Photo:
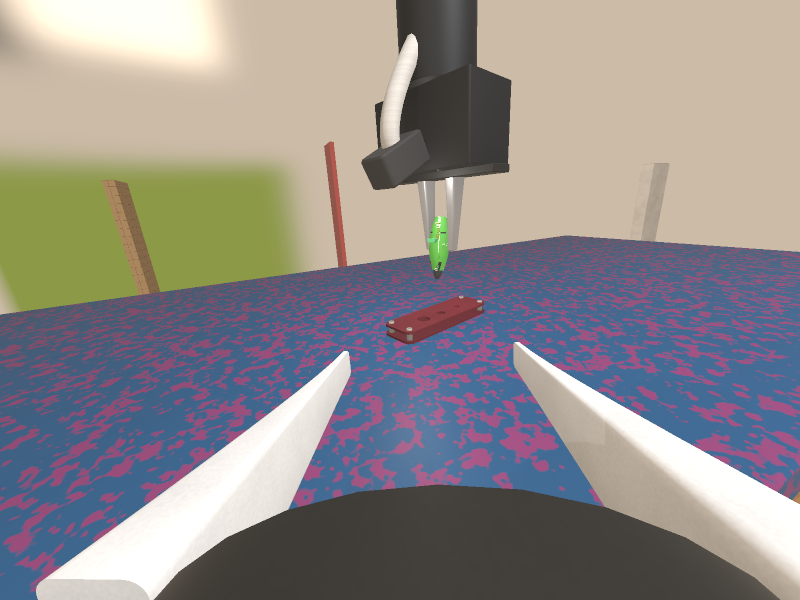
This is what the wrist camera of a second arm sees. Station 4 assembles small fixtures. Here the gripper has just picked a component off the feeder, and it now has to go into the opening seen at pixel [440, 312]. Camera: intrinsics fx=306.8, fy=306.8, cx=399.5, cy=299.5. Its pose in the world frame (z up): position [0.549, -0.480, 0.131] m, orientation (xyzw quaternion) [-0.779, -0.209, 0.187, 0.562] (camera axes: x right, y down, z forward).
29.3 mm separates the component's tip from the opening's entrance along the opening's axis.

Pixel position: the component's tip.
(437, 278)
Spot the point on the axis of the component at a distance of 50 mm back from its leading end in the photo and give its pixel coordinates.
(440, 223)
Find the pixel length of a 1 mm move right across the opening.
1.1
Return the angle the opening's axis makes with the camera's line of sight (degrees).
70°
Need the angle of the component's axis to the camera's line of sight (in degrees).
82°
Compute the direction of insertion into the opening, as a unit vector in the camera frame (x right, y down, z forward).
[0.06, 0.95, 0.30]
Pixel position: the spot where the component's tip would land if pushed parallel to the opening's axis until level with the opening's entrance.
(437, 308)
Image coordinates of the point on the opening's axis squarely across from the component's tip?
(440, 281)
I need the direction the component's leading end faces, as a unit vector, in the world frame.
[-0.04, -0.12, -0.99]
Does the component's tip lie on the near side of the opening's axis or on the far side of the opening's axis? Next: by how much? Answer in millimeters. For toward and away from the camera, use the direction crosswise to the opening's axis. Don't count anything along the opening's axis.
Hard to tell from this view: somewhere between 1 mm to the far side and 13 mm to the far side. A closer look or another angle would help.
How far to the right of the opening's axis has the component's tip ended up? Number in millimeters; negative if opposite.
-3
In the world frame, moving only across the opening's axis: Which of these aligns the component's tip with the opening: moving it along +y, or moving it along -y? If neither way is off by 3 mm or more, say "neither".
-y
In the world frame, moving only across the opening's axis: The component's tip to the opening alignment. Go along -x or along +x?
+x
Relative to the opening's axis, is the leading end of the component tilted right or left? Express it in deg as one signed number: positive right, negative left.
-5
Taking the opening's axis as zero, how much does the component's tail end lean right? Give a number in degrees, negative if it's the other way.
5
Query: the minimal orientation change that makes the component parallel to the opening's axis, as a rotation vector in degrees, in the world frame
[7, -2, 0]
